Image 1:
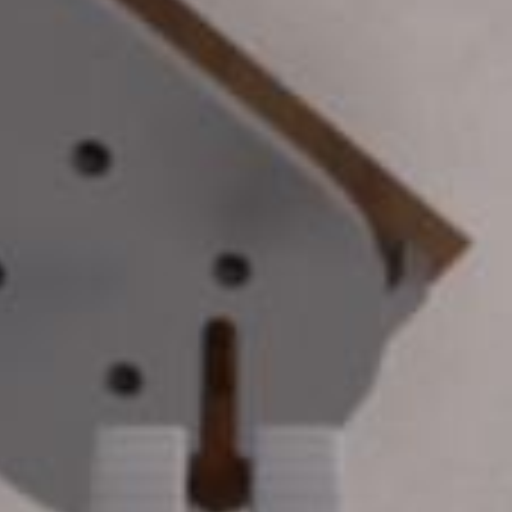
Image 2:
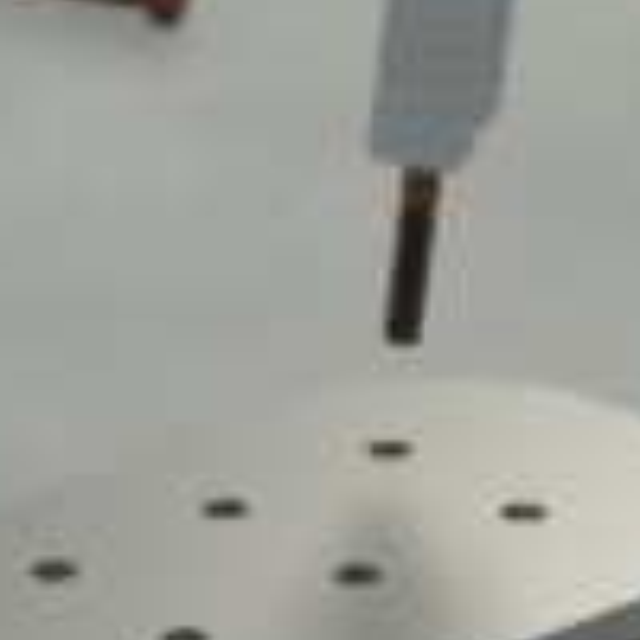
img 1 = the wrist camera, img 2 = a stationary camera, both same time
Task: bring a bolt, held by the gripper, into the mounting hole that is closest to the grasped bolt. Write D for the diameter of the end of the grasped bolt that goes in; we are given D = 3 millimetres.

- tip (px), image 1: [219, 330]
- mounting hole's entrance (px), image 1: [231, 271]
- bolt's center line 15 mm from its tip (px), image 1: [218, 444]
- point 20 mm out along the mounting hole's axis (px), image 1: [204, 387]
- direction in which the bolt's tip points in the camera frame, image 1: [-0.02, -0.51, 0.86]
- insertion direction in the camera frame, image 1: [0.08, -0.41, 0.91]
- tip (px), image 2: [401, 340]
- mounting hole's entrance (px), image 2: [389, 449]
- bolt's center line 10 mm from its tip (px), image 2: [417, 213]
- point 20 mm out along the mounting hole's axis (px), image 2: [385, 201]
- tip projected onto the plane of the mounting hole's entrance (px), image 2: [403, 450]
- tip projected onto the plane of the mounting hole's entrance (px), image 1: [231, 281]

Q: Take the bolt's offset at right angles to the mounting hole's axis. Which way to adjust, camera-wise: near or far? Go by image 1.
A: Near.

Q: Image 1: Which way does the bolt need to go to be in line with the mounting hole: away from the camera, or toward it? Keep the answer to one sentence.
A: It needs to go toward the camera.

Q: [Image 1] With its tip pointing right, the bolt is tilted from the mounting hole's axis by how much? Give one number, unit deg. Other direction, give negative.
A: -7

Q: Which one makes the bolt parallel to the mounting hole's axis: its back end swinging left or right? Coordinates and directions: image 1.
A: left
